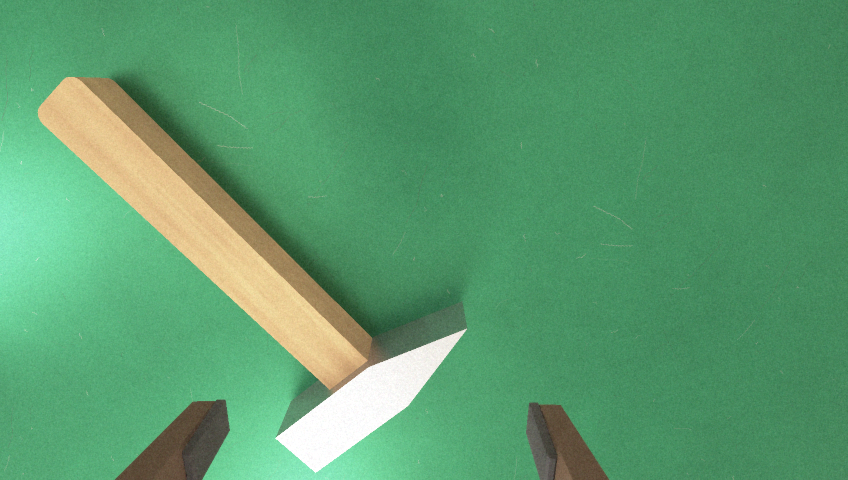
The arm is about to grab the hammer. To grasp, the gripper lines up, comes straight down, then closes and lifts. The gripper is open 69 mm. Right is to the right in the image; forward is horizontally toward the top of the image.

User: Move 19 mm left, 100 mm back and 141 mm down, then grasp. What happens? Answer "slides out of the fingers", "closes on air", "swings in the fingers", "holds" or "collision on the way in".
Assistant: collision on the way in
